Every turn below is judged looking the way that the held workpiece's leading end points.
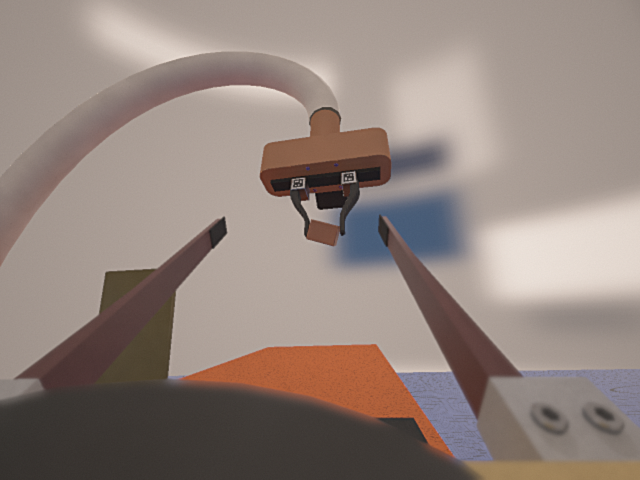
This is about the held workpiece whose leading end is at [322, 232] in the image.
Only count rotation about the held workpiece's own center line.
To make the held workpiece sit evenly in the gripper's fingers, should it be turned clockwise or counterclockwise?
Clockwise
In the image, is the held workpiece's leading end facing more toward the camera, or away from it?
Toward
